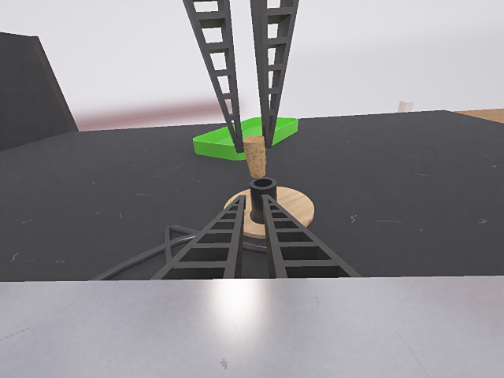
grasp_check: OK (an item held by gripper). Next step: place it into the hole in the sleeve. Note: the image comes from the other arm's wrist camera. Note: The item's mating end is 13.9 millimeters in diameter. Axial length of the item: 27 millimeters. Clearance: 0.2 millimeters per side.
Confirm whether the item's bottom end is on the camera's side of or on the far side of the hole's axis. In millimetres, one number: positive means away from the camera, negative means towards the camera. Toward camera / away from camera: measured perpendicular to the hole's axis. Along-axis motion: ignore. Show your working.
Lower end at [258, 174], hole at [263, 182]
Gap along the axis ≈ 7.7 mm
Pushed straight in, it lands at [258, 183]
Its miss has a component of 1.0 px towards the camera
Scale that way ≈ 0.58 px/mm
Offset = 1.0 / 0.58 = 1.7 mm
Answer: -1.7
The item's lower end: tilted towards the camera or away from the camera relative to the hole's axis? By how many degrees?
Away, 3°
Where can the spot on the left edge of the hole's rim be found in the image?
[253, 183]
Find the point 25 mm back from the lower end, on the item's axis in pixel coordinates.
[253, 142]
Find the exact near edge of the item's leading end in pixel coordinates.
[258, 178]
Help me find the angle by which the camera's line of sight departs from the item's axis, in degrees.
63°
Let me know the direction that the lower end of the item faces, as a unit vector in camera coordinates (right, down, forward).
[0.14, 0.85, 0.51]
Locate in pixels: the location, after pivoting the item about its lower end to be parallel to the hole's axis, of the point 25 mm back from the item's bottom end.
[256, 141]
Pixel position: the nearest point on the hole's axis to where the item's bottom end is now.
[262, 173]
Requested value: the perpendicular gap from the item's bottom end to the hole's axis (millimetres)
3.6 mm
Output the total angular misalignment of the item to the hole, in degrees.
5°
